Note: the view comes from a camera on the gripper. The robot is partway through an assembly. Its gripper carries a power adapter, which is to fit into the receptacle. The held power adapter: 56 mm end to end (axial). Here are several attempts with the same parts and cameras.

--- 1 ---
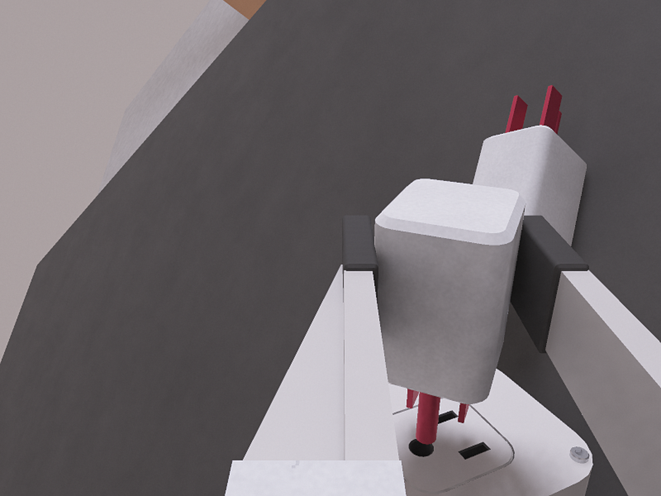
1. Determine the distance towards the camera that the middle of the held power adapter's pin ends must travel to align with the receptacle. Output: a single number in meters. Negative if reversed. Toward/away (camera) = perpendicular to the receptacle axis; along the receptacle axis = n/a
-0.0019
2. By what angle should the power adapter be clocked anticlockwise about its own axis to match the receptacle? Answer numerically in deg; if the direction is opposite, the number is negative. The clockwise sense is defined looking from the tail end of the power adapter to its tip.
-41
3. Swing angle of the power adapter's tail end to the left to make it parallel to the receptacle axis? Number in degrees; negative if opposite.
1
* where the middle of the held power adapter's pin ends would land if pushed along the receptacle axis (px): (430, 443)
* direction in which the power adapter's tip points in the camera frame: [0.00, 0.90, 0.44]

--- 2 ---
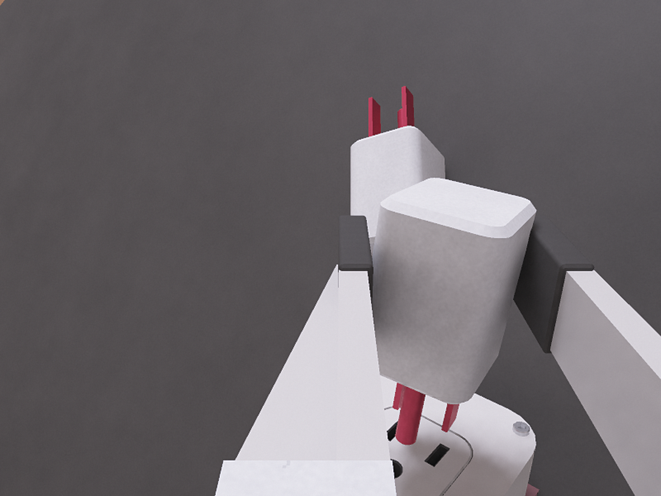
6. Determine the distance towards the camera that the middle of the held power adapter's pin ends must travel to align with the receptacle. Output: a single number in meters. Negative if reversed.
-0.0005
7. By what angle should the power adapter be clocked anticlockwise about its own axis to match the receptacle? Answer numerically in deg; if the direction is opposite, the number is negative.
-9
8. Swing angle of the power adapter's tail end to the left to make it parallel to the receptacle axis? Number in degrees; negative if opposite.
6
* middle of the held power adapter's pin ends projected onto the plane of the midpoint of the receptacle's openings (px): (412, 456)
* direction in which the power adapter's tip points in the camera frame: [-0.11, 0.92, 0.38]

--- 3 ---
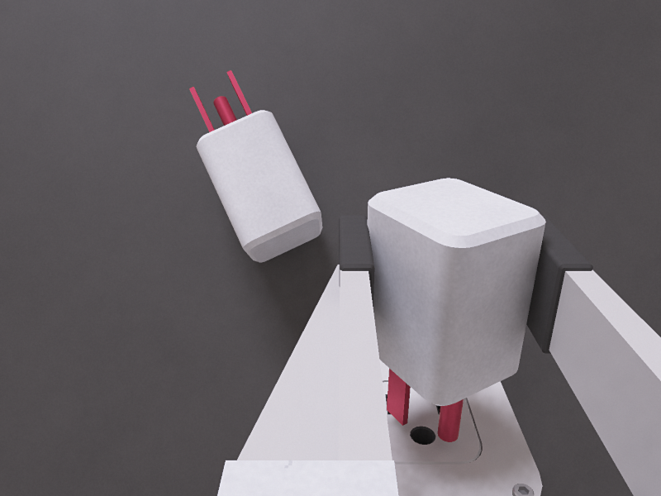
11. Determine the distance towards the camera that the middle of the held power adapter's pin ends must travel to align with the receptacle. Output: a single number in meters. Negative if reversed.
-0.0033
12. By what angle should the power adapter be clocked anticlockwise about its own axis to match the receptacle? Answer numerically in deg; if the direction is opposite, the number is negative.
-32
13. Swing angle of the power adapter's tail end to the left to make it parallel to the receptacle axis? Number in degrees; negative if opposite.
0
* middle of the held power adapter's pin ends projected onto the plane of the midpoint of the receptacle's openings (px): (430, 429)
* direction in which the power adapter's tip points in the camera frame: [0.00, 0.90, 0.45]

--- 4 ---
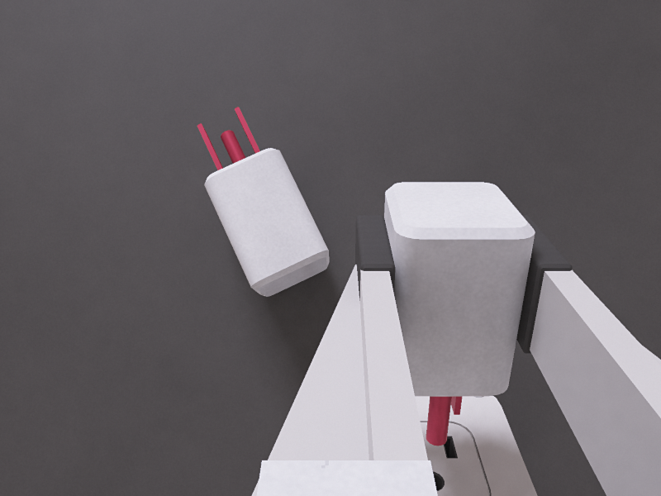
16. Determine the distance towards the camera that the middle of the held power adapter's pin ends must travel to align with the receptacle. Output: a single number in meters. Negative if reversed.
0.0000
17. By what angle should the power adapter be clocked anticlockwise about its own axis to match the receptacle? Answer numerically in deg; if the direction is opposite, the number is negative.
0
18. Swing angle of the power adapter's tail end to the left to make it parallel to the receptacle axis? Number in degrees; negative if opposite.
0
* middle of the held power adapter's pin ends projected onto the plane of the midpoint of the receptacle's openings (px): (427, 462)
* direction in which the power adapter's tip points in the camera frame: [0.00, 0.90, 0.44]

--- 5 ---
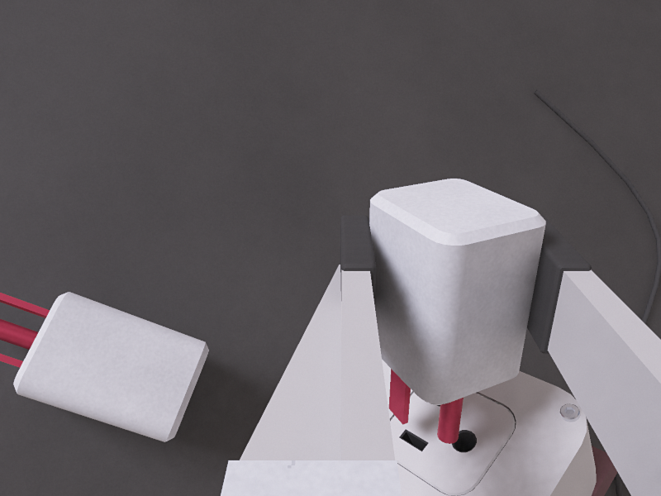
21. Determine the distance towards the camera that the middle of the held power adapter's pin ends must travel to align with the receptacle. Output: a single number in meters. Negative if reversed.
-0.0016
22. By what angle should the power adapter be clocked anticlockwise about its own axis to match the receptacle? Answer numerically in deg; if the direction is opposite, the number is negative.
16
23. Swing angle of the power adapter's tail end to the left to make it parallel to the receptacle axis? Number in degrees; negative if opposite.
23
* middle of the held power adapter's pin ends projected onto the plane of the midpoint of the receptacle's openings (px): (440, 438)
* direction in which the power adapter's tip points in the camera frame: [0.00, 0.90, 0.44]
